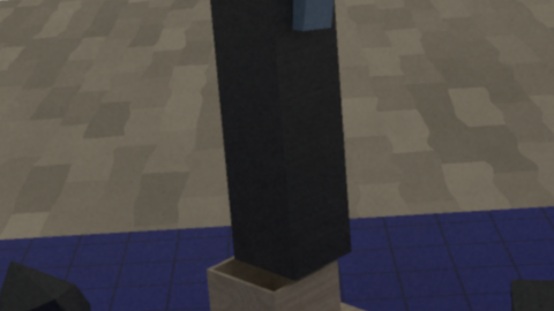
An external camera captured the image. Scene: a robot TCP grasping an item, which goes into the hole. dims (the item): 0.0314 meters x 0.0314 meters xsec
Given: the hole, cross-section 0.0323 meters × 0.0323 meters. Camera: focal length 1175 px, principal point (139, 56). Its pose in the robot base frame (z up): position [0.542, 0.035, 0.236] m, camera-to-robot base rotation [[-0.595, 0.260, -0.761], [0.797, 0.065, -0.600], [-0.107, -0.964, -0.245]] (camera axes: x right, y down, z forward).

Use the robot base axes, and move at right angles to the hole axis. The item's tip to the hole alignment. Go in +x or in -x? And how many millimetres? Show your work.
Move right ≈ -8.3 mm, along [-0.53, 0.85, 0.00]
Move away from the camera ≈ 2.1 mm, along [-0.85, -0.53, 0.00]
x: -8.3 × -0.53 + 2.1 × -0.85 = 2.6 mm
Answer: +x, 2.6 mm
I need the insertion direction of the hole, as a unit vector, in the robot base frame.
[0.00, 0.00, -1.00]
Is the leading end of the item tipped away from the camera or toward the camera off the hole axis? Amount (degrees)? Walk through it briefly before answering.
Leading end at (292, 255)
50 mm back along its center line: (282, 130)
If it were straight, that would be at (282, 130)
The difference has a component of 0.0 px toward the camera
At about 0.86 px/mm, that's 0.0 / 0.86 = 0.0 mm
Its upper end leans asin(0.0 / 50) = 0° that way
Answer: 0 degrees
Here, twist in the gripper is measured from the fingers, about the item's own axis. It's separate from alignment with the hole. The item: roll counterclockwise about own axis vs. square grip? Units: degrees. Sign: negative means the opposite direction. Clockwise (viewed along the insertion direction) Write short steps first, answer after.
Across its leading end, its midline runs from (263, 269) to (320, 241)
Square in the fingers, that would run from (264, 269) to (319, 241)
So it's rolled about 1° clockwise
Answer: -1
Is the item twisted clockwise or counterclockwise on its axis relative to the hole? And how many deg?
Clockwise, 1 degree
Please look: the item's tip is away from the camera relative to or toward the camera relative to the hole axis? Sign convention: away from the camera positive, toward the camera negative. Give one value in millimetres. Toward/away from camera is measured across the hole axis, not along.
-2.1
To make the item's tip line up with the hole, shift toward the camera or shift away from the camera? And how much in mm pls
Away, 2.1 mm
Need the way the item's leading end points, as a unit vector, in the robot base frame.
[0.00, 0.00, -1.00]
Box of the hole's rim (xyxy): [212, 241, 331, 291]
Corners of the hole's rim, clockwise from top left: (212, 269), (269, 241), (331, 261), (273, 291)
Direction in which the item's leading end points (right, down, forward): [0.11, 0.96, 0.25]
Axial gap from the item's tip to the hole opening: 4.5 mm
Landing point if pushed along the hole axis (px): (293, 266)
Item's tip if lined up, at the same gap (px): (270, 254)
